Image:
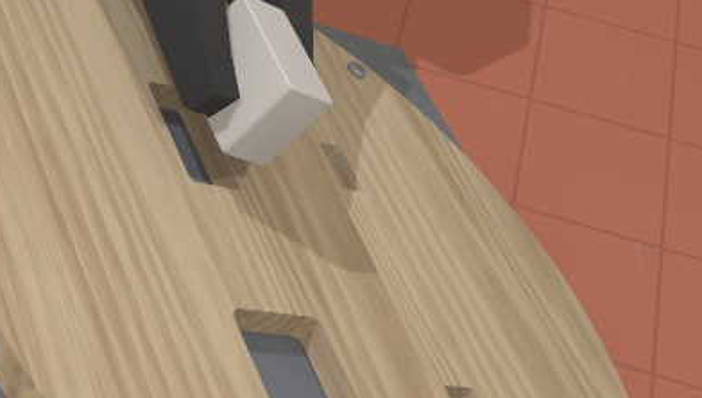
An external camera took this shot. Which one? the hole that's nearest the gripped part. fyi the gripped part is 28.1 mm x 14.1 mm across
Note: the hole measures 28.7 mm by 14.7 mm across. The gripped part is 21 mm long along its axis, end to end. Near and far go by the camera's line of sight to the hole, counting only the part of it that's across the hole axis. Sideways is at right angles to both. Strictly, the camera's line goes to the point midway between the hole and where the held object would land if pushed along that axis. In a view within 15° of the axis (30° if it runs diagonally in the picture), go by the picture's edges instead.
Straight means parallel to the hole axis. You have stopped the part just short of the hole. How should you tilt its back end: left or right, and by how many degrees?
Left, 4°
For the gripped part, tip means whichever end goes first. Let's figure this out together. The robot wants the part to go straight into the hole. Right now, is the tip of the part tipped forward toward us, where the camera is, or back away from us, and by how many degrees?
Forward toward us, 4 degrees.
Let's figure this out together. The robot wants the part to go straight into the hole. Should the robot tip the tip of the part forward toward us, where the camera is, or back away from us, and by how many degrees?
Back away from us, 4 degrees.
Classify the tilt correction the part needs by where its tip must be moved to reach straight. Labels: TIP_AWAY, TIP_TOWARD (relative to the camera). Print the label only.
TIP_AWAY
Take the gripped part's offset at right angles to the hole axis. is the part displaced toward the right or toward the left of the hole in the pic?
toward the right
